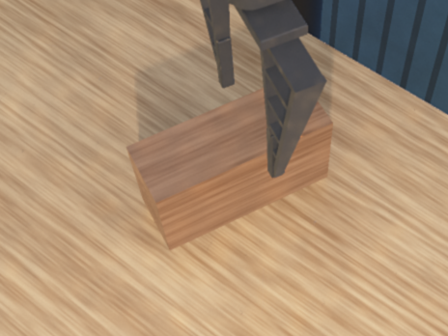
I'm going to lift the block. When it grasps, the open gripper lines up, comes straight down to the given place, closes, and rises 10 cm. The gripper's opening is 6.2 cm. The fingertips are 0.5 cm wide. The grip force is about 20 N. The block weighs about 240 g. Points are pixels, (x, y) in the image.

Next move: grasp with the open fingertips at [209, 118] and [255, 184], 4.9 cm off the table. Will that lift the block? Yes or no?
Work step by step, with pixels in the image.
Way in: clear.
The fingers overlap it by 1.8 cm from their tips.
Width at the pads: 4.7 cm
Once gripped, the pads press on it head-on.
Weight: about 240 g
Center of mass: [233, 162], 0.1 cm horizontally from the middle of where it's gripped
The pads can hold that.
Answer: Yes
